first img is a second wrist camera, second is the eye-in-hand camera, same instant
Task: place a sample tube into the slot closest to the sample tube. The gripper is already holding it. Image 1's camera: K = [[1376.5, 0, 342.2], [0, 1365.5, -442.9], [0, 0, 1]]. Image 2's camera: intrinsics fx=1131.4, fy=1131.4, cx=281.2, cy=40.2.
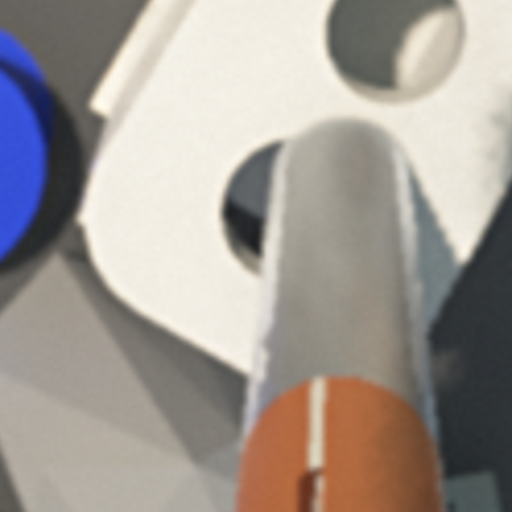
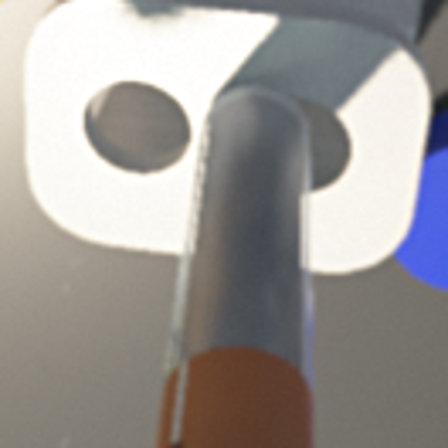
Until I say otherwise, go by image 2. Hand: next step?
Swing the sample tube's back end 5 degrees left, pivoting on its tip. Shift the sample tube 7 mm right and 2 mm away from the camera. Then push it straight in.
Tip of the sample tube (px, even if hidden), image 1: [340, 179]
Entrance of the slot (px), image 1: [292, 211]
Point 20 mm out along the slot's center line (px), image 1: [298, 285]
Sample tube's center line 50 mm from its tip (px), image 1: [339, 432]
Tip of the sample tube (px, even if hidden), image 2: [254, 128]
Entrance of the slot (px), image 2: [295, 147]
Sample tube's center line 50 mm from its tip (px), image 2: [240, 363]
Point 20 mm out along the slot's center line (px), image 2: [283, 222]
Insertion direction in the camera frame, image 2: [0.10, -0.45, 0.89]
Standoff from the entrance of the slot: 1 mm
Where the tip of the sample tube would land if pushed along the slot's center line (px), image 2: [255, 125]
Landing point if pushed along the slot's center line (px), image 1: [340, 176]
